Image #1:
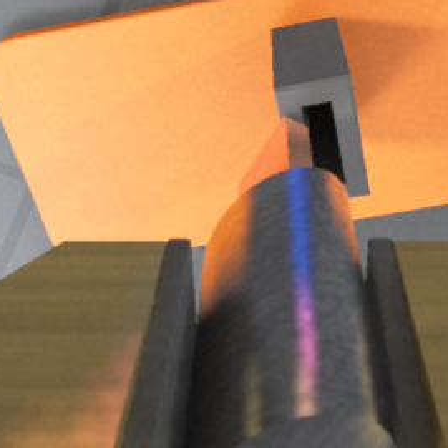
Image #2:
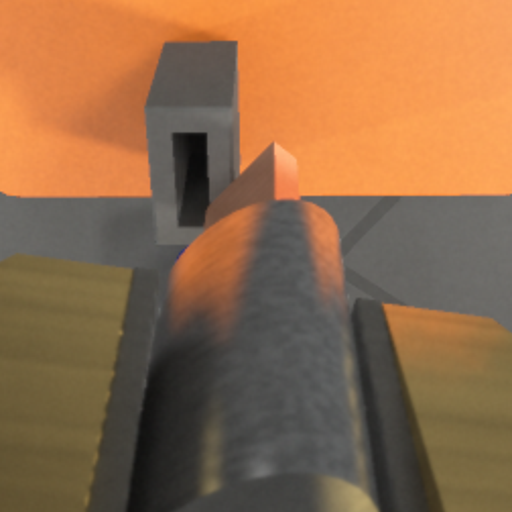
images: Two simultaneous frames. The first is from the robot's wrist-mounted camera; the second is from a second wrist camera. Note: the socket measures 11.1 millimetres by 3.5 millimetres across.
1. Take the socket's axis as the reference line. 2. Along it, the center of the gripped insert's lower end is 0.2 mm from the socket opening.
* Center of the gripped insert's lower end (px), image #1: (272, 154)
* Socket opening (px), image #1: (324, 145)
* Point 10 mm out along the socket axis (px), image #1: (332, 198)
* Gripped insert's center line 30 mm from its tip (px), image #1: (279, 370)
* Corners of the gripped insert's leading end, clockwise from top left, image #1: (284, 116), (305, 126), (260, 191), (240, 181)
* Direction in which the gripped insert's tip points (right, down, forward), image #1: [-0.03, -0.42, 0.91]
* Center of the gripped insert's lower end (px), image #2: (250, 182)
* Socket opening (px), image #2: (191, 181)
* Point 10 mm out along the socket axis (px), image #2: (182, 239)
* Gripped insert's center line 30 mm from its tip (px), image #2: (243, 420)
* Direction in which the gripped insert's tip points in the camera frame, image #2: [0.03, -0.42, 0.91]
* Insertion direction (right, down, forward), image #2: [0.02, -0.42, 0.91]
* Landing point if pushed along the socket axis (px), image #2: (250, 181)
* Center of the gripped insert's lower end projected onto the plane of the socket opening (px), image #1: (272, 154)
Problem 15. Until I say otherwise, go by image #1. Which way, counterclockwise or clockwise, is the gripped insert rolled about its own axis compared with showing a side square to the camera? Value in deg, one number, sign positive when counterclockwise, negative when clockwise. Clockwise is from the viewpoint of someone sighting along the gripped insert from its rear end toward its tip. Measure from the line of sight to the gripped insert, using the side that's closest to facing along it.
-32
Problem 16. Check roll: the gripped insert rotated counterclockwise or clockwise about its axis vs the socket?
Clockwise
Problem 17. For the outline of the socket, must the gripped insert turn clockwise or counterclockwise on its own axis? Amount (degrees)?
Counterclockwise, 42°
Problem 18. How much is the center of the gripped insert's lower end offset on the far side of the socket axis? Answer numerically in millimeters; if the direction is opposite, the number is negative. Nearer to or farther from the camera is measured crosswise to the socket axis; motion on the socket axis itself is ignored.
0
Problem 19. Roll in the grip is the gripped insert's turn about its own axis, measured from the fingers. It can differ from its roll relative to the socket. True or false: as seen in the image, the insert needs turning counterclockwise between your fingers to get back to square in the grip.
True
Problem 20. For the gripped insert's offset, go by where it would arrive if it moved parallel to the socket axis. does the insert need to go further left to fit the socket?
no
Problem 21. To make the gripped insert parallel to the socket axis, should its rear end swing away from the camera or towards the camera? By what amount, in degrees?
0°
